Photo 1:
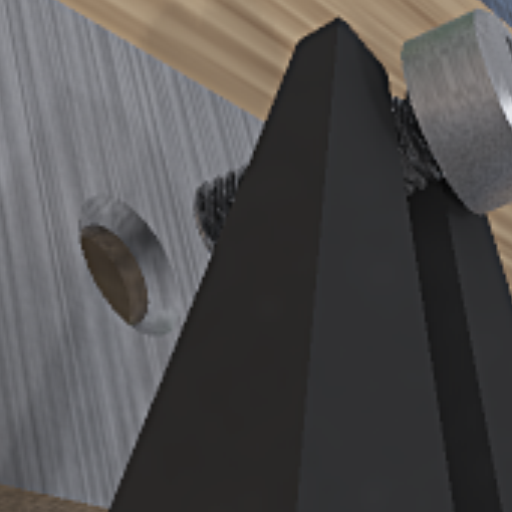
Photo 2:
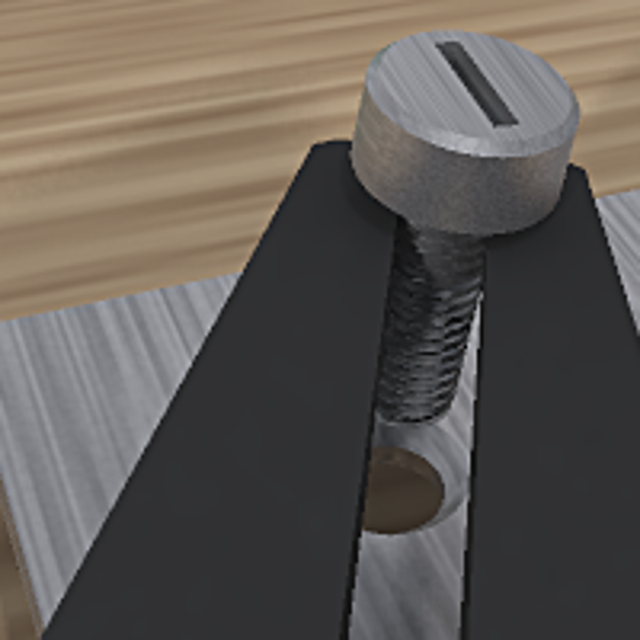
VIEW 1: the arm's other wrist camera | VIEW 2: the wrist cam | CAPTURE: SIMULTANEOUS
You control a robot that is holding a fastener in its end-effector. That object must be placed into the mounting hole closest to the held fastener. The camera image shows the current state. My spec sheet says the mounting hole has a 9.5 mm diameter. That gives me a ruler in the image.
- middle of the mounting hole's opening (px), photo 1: (130,264)
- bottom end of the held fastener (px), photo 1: (215,228)
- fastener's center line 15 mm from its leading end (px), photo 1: (373,158)
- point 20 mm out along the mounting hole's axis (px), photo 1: (320,154)
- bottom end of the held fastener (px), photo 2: (402,394)
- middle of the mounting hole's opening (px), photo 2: (387,471)
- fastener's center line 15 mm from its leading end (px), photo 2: (439,239)
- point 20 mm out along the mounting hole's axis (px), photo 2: (404,270)
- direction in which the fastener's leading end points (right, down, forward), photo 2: [-0.20, 0.87, 0.45]
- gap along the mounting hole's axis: 9 mm
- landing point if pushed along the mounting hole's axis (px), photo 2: (395,478)
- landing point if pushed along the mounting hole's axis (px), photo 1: (134,274)

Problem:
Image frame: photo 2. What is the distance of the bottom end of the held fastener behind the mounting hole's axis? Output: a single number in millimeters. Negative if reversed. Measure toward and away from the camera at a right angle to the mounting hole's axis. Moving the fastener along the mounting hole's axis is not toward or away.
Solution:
-1

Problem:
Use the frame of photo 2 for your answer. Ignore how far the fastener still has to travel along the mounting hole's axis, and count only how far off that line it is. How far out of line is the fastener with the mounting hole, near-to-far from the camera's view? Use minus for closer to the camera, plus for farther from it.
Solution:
-1 mm

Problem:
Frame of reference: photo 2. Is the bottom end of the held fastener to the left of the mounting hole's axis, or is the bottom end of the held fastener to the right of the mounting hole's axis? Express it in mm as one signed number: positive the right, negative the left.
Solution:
1

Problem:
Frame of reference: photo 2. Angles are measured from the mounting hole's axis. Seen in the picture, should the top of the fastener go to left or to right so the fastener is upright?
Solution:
left

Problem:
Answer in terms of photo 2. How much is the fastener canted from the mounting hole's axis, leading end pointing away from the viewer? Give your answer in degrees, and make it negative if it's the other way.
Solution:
0
